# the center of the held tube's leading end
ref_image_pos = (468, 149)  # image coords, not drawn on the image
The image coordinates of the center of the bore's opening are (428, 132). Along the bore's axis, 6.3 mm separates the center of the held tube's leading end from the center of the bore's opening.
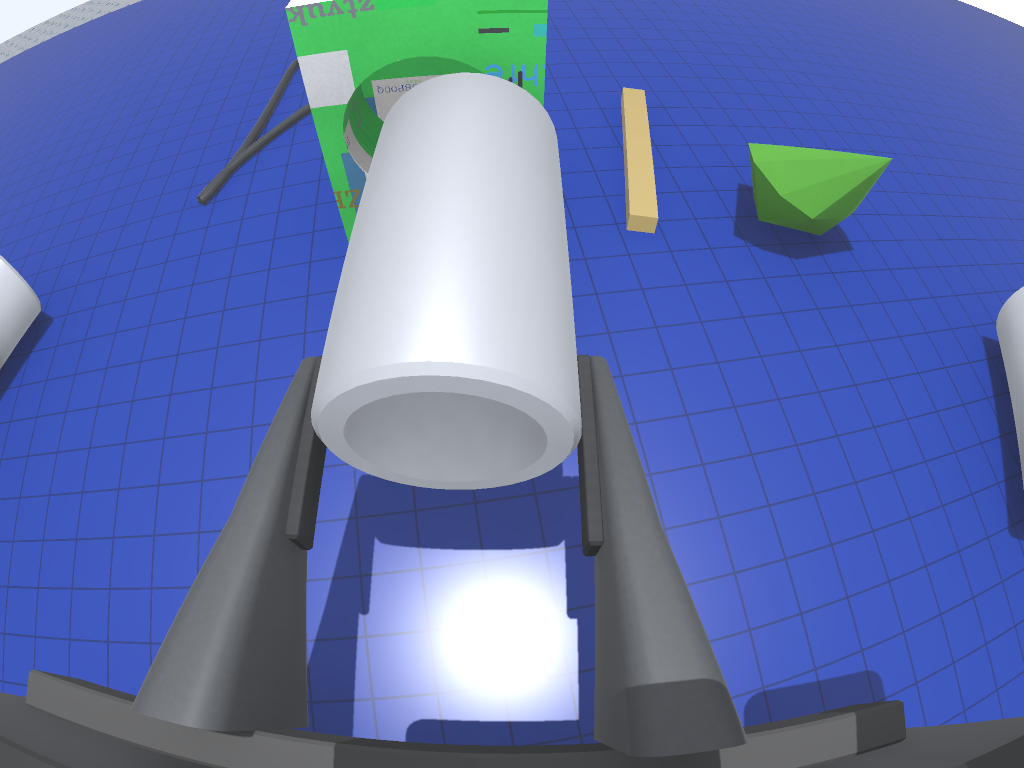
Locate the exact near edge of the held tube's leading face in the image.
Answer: (475, 73)
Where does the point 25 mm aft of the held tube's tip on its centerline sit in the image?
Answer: (461, 226)
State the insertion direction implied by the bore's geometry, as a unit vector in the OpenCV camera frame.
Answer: [-0.05, -0.86, 0.51]
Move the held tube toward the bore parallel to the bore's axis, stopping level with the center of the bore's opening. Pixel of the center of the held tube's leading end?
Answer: (468, 134)
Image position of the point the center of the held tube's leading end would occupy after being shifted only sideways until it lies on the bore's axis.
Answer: (426, 147)
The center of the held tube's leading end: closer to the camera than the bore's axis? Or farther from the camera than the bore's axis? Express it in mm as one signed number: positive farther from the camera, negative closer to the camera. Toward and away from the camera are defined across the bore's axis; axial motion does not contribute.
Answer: 0.1
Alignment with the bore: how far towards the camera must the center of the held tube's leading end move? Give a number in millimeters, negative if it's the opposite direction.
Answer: 0.1
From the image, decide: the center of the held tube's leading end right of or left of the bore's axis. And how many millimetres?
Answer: 9.0 mm right
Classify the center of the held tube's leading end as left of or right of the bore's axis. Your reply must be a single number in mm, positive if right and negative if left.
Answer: 9.0
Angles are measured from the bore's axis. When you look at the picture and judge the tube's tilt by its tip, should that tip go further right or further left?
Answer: The tip should go further left.
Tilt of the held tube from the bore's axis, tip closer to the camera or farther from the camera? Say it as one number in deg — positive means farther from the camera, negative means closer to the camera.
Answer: 0
